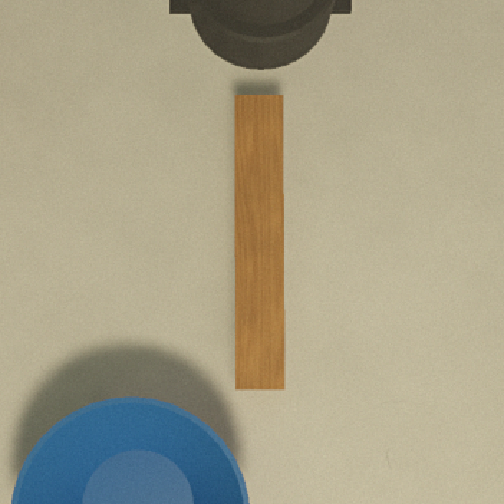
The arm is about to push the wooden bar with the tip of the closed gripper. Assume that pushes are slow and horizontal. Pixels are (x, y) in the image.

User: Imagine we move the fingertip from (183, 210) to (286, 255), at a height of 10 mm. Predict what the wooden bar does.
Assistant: It slides along with almost no turn.
